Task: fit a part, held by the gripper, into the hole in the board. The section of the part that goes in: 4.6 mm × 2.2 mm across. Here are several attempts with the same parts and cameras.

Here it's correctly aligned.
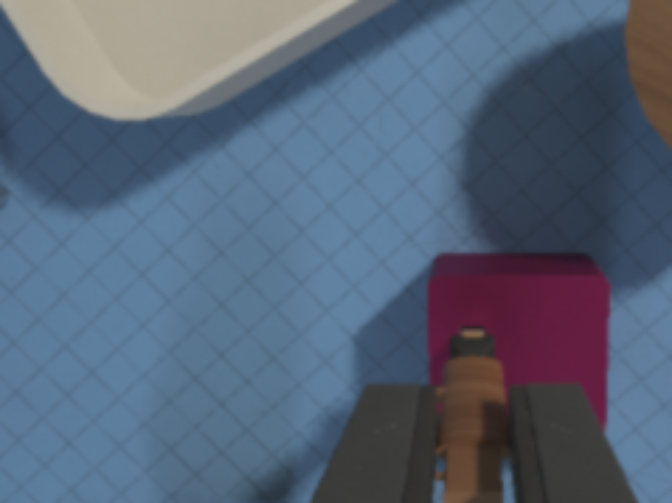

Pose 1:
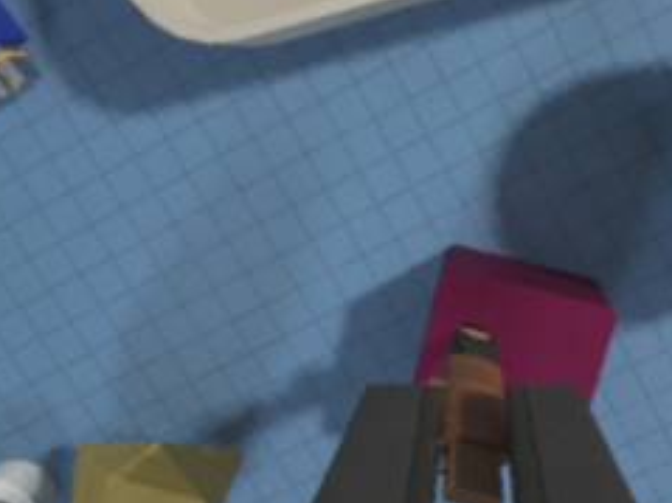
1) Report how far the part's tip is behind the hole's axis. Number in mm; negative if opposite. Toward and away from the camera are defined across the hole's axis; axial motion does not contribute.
0
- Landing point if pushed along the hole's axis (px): (472, 331)
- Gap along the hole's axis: 1 mm

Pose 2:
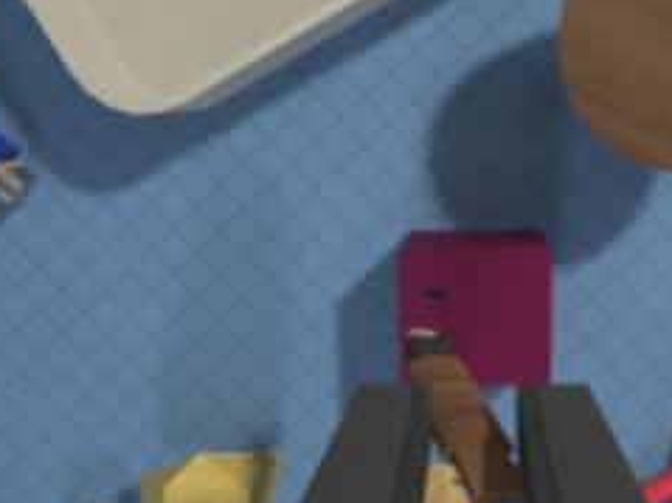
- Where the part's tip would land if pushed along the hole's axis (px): (424, 294)
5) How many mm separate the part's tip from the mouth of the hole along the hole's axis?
Hard to tell at this size: roughly 13 to 32 mm. A closer look would help.

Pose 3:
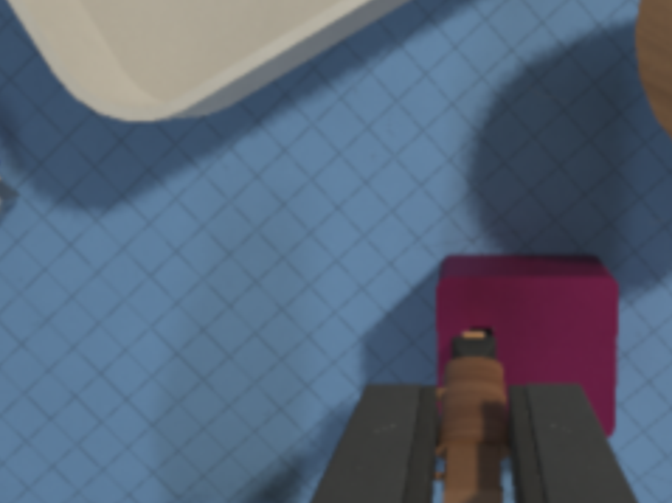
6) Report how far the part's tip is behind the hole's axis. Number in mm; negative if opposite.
0
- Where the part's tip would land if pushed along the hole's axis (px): (473, 333)
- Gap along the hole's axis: 0 mm

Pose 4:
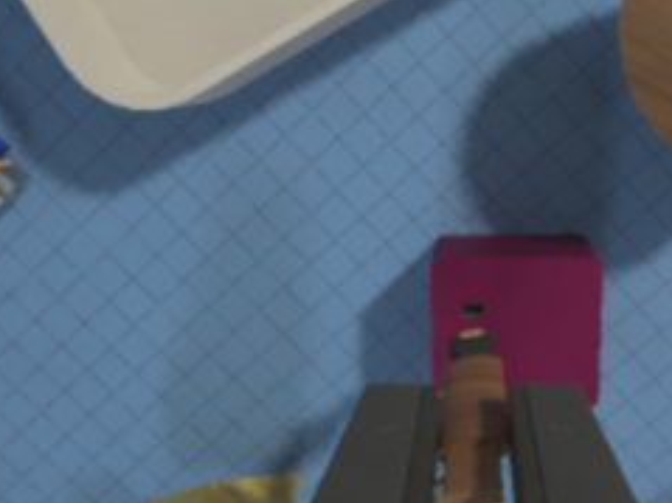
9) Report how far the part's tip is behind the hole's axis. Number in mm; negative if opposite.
2
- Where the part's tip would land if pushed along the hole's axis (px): (472, 316)
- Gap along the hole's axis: 10 mm

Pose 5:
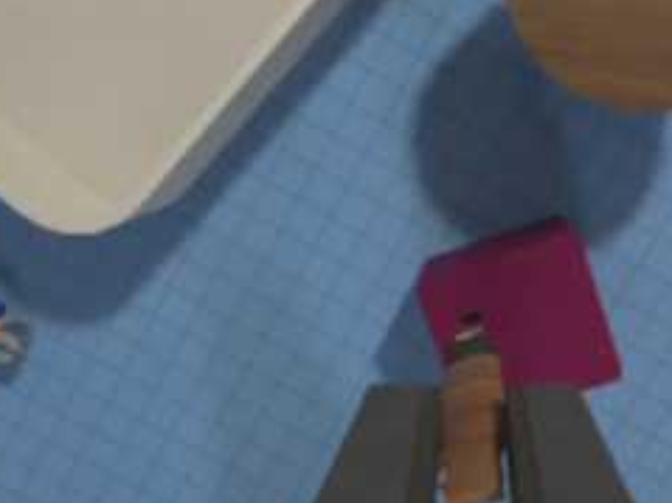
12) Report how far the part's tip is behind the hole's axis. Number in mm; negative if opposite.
0
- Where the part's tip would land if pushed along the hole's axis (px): (470, 320)
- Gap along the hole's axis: 9 mm

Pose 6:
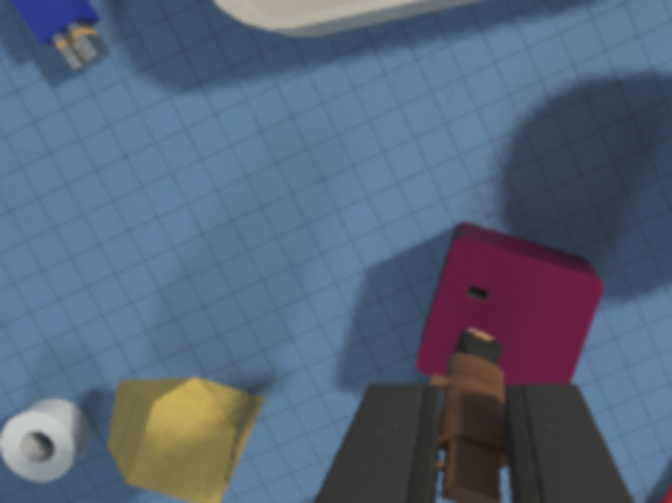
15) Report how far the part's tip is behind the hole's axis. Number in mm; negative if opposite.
2
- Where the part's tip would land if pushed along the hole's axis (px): (476, 300)
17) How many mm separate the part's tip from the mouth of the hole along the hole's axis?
Hard to tell at this size: roughly 9 to 29 mm. A closer look would help.

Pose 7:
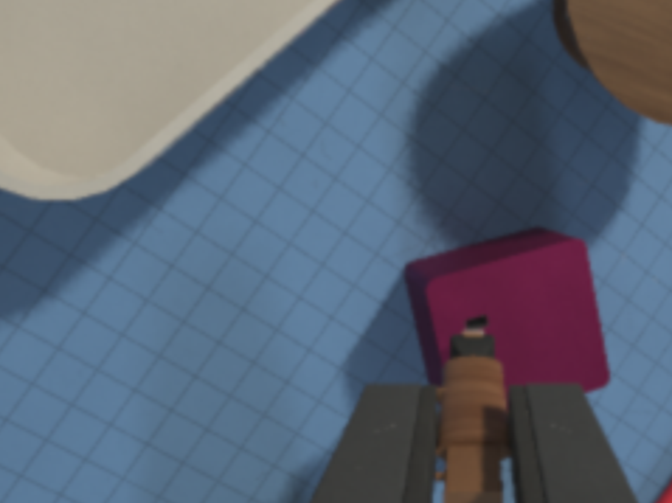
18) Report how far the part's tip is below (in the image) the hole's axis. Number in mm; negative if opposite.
1
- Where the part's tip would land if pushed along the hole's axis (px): (466, 327)
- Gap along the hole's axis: 4 mm
